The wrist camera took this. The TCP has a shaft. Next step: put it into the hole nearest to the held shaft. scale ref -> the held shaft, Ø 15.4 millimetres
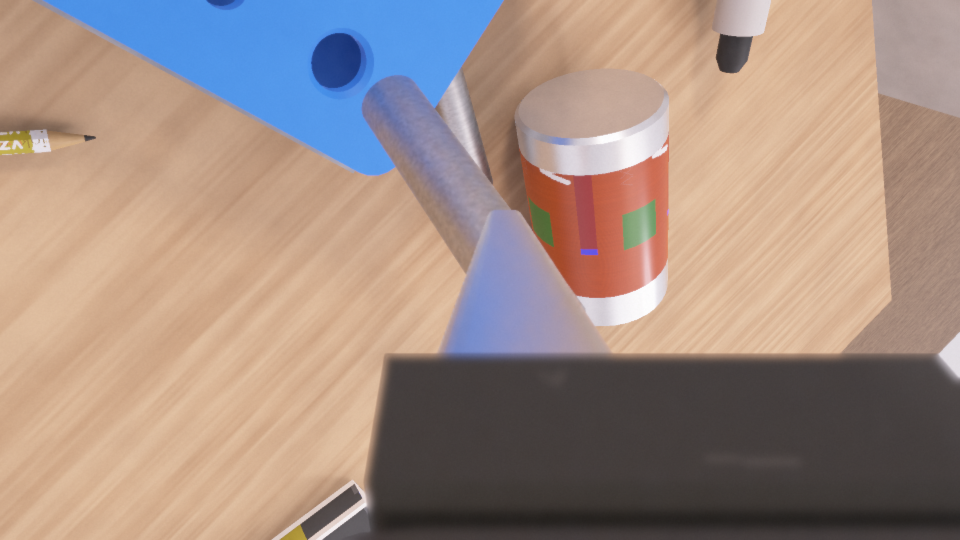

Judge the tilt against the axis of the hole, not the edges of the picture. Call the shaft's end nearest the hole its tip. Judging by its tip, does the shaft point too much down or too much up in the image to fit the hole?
up
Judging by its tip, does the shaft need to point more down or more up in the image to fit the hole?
down
